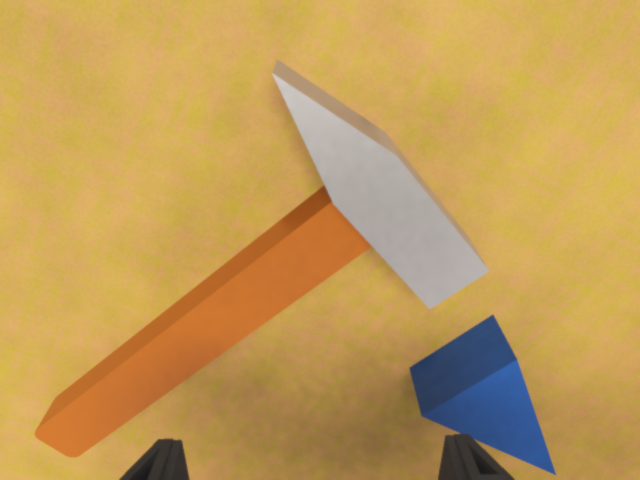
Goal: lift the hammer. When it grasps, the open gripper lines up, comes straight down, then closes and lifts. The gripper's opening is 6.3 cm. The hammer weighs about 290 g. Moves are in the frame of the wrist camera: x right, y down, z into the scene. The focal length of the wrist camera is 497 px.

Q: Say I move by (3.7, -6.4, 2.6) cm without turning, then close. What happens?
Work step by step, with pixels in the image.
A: Open fingertips: (334, 207) and (542, 205)
Their height above the table: 1.5 cm
Way in: a finger hits the hammer at (334, 192).
Answer: A finger hits the hammer on the way in.

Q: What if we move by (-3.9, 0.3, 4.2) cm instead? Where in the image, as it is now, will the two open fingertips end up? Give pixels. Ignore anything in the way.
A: (101, 413) and (292, 410)

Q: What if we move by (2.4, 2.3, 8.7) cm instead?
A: (298, 424) and (446, 421)

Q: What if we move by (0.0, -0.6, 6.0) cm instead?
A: (230, 372) and (401, 369)

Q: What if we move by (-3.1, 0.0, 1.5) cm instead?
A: (87, 437) and (315, 433)
